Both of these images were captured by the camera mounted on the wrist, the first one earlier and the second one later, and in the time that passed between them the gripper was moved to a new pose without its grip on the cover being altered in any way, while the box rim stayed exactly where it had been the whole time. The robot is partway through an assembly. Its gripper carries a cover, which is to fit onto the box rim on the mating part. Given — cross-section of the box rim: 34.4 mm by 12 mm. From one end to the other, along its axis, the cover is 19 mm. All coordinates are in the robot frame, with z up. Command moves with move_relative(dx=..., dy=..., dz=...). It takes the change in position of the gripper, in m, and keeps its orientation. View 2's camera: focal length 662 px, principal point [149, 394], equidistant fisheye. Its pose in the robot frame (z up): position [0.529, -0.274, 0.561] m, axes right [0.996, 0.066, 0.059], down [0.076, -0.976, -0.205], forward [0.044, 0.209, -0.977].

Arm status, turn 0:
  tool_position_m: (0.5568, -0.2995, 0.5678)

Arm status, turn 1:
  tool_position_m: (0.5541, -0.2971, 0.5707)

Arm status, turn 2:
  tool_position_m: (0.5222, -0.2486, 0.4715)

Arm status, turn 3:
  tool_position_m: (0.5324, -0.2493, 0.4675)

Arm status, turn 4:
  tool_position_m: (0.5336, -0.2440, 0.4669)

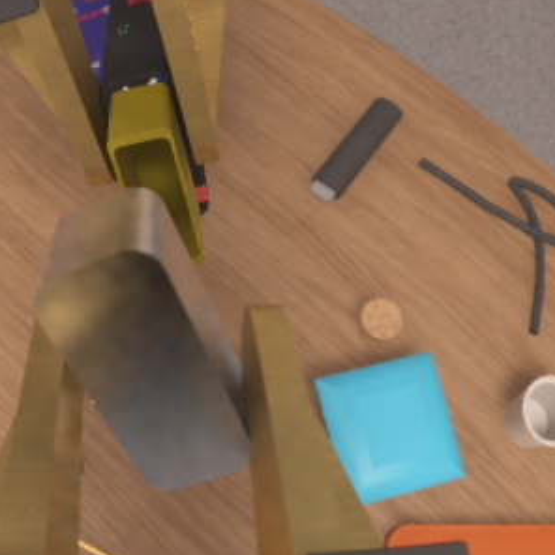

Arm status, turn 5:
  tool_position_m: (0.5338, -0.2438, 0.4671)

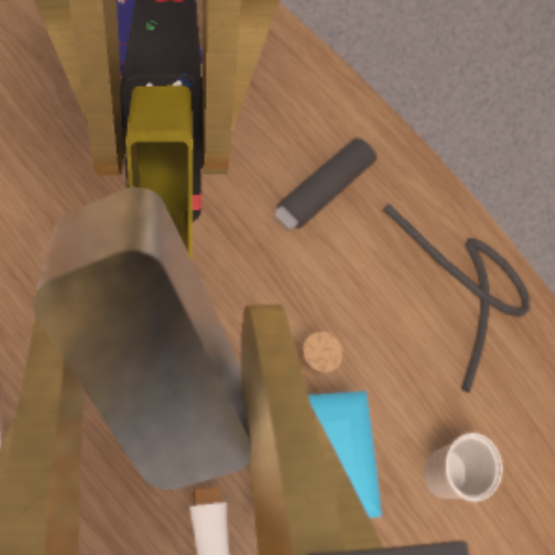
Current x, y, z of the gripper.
(0.5338, -0.2438, 0.4671)

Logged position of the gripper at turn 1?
(0.5541, -0.2971, 0.5707)
